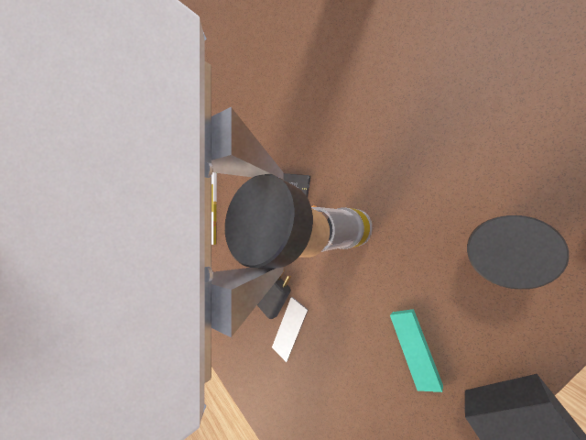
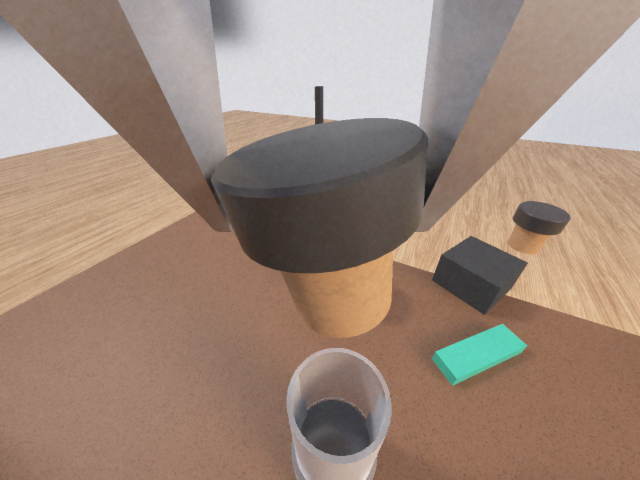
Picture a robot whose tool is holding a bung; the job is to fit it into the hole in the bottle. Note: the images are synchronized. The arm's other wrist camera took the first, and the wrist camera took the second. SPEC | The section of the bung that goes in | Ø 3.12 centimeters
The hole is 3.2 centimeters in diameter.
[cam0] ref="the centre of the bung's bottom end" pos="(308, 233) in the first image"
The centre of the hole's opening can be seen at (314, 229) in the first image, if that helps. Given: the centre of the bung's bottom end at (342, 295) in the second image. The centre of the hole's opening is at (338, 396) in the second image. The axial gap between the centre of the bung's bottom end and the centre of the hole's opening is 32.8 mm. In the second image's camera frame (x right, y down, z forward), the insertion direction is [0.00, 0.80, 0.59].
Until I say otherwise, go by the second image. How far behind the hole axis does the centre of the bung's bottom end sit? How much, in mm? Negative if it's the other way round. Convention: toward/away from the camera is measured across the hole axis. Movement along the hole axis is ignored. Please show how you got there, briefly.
The second image: leading end at (342, 295), hole at (338, 396)
The first image: leading end at (308, 233), hole at (314, 229)
Let g be the gap along the axis, d the offset away from the second image's camera, and s the offset to the right in the second image
s ≈ -1.3 mm
In the second image it looks 27.0 mm out along the axis: 0.38 g + 0.93 d + 0.02 s = 27.0
In the first image it looks 3.8 mm out along the axis: 0.53 g - 0.83 d + 0.17 s = 3.8
Solving: g = 32.4 mm, d = 15.8 mm
Answer: +15.8
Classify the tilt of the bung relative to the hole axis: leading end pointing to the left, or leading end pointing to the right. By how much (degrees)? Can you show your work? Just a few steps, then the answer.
Leading end at (342, 295)
30 mm back along its center line: (327, 213)
If it were straight, that would be at (349, 212)
The difference has a component of 21.6 px to the left
At about 4.08 px/mm, that's 21.6 / 4.08 = 5.3 mm
Its rear end leans asin(5.3 / 30) = 10° that way, so its leading end points to the right
Answer: Right, 10°
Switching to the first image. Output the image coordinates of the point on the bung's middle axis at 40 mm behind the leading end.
(263, 221)
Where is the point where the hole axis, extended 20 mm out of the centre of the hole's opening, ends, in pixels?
(299, 230)
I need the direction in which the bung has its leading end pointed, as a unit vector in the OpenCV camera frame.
[0.58, 0.18, 0.80]
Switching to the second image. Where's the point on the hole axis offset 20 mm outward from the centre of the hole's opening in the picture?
(341, 366)
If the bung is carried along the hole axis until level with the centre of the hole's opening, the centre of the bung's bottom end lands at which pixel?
(338, 352)
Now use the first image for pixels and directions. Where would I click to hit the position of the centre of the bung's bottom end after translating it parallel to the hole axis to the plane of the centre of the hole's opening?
(332, 231)
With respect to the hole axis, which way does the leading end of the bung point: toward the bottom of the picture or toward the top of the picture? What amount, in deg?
Down, 10°
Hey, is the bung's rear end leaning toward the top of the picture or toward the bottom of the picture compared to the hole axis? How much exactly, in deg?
Up, 10°
